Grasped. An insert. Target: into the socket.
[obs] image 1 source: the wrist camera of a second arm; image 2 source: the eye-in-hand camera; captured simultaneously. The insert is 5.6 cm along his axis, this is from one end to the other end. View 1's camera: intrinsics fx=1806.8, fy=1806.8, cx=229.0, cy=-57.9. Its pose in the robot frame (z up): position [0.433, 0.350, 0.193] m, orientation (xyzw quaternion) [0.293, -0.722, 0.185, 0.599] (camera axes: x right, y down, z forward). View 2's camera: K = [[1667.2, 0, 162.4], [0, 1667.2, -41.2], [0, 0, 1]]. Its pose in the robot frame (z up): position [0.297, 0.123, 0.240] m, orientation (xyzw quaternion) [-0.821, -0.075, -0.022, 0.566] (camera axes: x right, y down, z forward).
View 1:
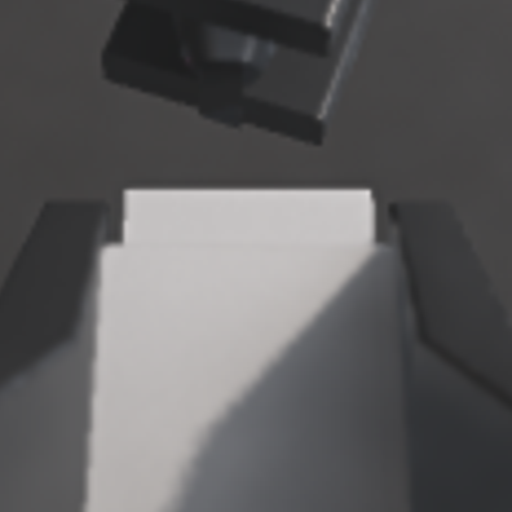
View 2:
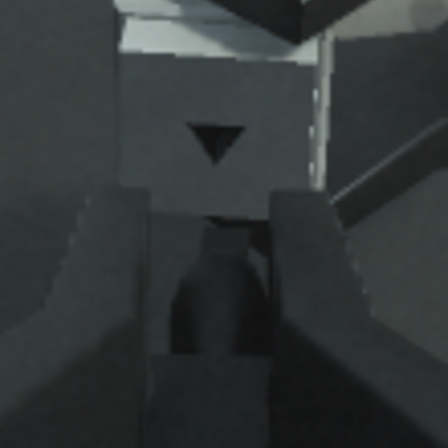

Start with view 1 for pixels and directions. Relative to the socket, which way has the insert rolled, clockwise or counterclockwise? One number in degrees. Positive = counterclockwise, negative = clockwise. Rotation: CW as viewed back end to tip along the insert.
2
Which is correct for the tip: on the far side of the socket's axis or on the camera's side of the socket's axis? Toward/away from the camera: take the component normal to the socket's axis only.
camera's side
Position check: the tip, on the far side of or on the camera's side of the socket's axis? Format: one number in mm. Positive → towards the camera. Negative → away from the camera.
2.2
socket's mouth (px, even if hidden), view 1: [248, 249]
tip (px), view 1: [227, 116]
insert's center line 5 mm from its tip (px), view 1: [227, 70]
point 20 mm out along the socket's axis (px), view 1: [248, 64]
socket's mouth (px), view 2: [215, 139]
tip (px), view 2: [226, 237]
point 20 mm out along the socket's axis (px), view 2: [195, 274]
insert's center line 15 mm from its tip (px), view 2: [217, 351]
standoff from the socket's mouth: 12.4 mm
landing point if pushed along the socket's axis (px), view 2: [237, 155]
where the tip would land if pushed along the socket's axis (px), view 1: [226, 236]
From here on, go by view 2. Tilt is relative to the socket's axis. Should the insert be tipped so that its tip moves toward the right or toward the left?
Its tip should move toward the right.
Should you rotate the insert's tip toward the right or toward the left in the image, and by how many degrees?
Toward the right, 2°
